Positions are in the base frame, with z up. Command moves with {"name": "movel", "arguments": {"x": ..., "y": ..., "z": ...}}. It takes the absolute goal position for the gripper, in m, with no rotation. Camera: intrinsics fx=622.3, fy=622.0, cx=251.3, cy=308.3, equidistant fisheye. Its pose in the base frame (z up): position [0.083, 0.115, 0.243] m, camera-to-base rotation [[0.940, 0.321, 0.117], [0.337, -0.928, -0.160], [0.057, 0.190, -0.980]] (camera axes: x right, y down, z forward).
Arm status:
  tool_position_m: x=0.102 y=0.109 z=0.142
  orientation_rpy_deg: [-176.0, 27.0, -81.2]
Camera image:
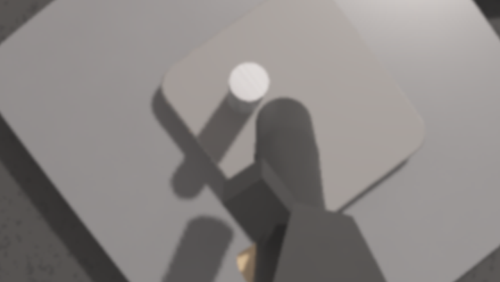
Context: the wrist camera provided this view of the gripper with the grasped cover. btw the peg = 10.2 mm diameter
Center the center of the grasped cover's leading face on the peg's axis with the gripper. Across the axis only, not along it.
{"name": "movel", "arguments": {"x": 0.090, "y": 0.117, "z": 0.142}}
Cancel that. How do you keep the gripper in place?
{"name": "movel", "arguments": {"x": 0.102, "y": 0.109, "z": 0.142}}
